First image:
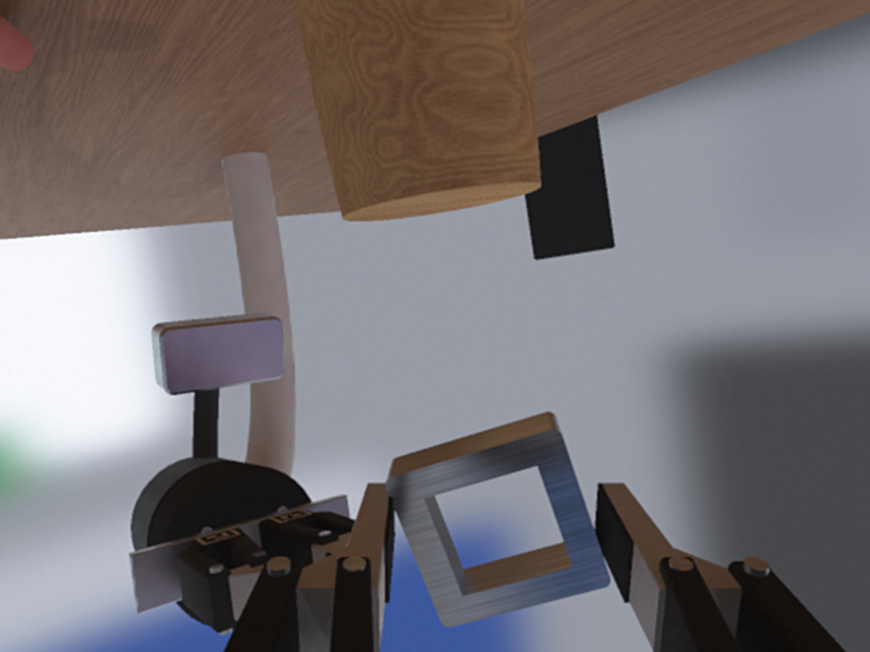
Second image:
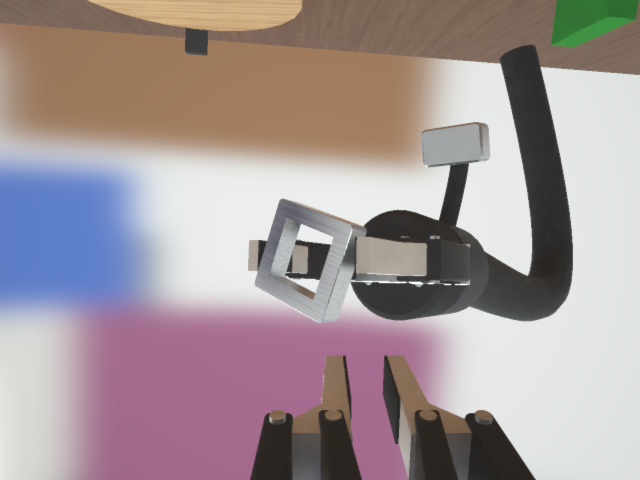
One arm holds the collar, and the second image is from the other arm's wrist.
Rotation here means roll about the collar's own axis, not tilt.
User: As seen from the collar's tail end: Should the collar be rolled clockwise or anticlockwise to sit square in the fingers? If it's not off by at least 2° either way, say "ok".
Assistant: Clockwise

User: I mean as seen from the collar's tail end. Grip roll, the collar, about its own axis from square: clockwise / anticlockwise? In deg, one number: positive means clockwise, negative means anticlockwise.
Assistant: -20

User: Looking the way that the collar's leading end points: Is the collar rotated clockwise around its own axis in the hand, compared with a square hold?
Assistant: No

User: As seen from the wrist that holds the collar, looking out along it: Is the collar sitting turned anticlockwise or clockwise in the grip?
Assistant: Anticlockwise
